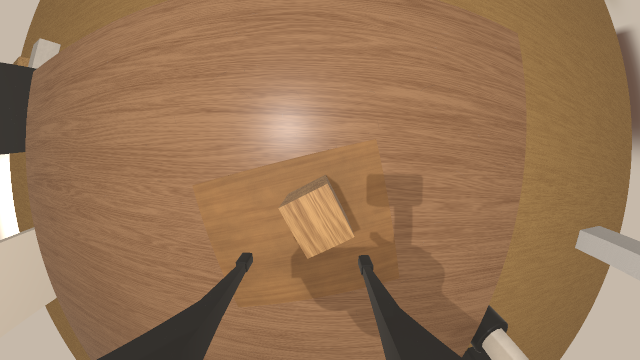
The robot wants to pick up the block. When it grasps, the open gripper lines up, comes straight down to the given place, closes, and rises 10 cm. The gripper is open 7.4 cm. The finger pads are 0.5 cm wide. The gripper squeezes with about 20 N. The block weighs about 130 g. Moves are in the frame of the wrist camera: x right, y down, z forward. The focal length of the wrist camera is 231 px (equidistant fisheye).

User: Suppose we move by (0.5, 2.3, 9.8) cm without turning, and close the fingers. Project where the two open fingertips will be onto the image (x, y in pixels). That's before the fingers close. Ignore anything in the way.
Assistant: (282, 248) and (348, 249)

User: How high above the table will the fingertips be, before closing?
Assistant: 4.5 cm

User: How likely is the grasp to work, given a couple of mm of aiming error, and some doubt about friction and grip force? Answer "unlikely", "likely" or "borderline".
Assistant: unlikely
